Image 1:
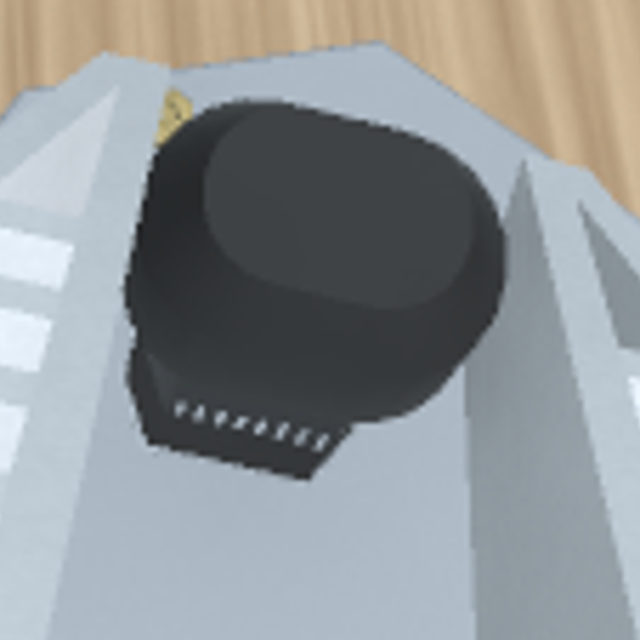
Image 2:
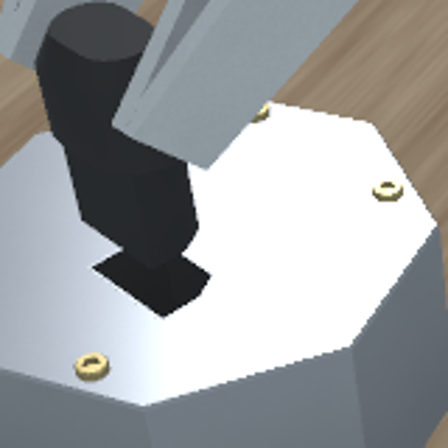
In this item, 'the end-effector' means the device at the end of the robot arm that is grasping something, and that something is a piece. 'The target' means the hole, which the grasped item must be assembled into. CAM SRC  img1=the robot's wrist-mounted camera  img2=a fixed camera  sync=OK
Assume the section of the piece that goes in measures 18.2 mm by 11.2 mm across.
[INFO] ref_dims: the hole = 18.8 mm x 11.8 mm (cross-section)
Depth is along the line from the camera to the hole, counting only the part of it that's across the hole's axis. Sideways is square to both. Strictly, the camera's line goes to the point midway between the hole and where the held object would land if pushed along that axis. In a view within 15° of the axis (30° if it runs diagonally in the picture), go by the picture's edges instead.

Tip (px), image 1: [261, 358]
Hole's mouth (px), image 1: [242, 388]
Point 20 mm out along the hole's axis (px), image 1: [279, 315]
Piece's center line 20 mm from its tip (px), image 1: [301, 279]
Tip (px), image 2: [145, 229]
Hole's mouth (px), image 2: [156, 275]
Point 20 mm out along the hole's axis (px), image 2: [134, 171]
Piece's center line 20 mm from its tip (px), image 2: [122, 121]
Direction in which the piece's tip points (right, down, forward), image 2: [0.03, 0.74, 0.67]
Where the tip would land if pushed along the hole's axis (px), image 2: [155, 274]
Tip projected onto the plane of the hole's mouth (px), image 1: [245, 389]
